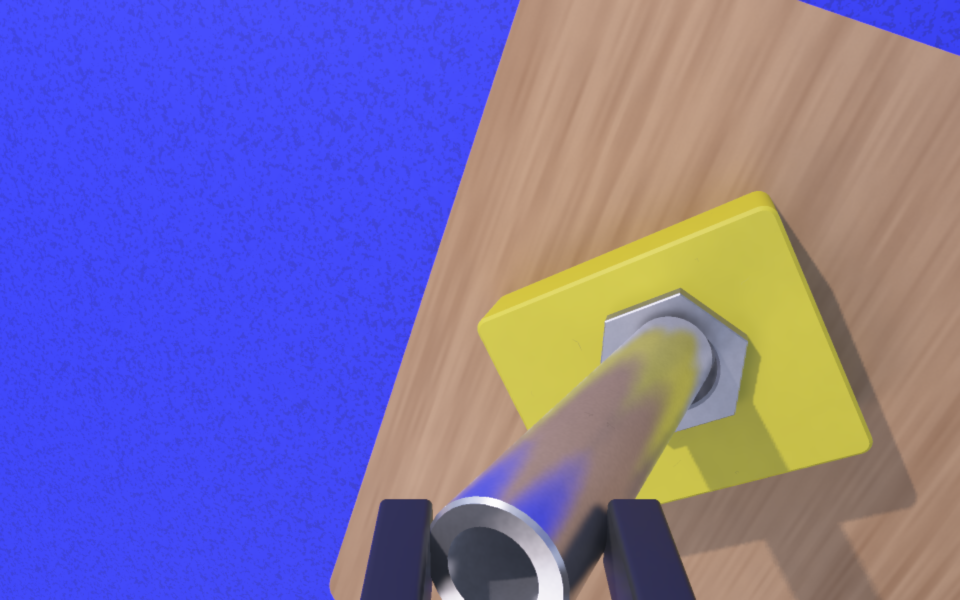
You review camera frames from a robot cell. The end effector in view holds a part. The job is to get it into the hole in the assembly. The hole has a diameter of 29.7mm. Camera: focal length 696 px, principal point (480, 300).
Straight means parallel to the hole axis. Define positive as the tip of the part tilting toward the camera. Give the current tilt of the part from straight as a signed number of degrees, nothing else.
-5
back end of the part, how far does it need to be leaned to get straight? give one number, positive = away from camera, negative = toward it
+5°
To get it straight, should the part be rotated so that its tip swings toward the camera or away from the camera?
Toward the camera
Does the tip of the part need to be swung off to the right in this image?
No.
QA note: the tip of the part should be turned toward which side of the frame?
Left
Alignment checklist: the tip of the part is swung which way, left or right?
right
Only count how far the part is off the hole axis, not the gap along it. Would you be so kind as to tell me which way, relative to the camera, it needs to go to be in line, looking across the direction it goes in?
Away from the camera
